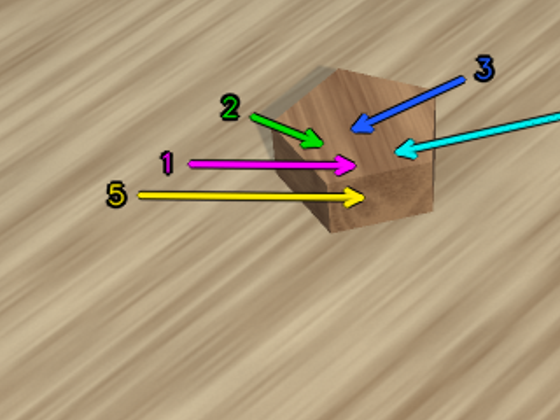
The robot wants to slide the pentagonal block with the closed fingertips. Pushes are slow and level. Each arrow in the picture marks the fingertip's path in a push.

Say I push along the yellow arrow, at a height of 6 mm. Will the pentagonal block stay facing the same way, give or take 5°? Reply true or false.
false

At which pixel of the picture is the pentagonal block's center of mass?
(362, 149)

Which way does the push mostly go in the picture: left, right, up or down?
right

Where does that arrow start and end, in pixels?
From (140, 195) to (360, 197)
